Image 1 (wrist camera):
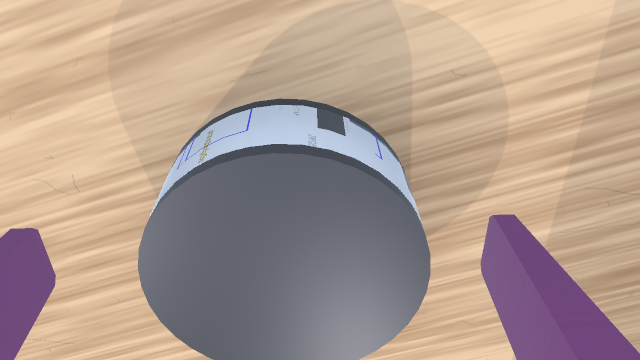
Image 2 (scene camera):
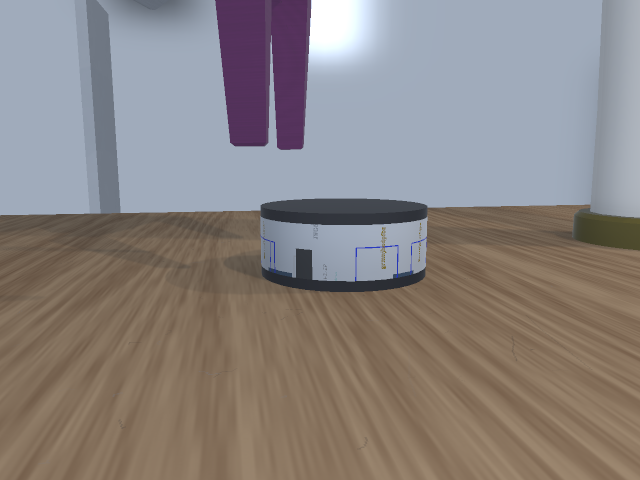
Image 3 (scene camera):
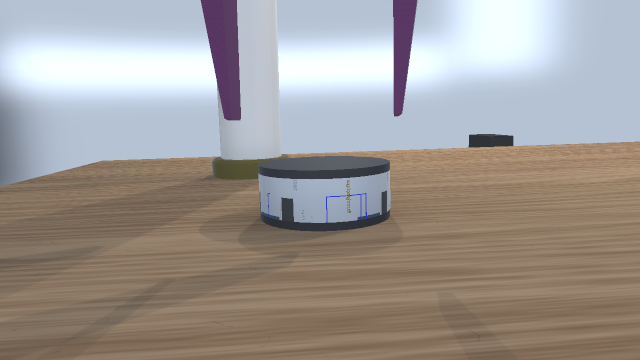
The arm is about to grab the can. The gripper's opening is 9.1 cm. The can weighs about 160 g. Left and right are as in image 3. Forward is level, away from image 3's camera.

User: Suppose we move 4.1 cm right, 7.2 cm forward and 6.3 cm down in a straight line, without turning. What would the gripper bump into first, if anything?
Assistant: The can
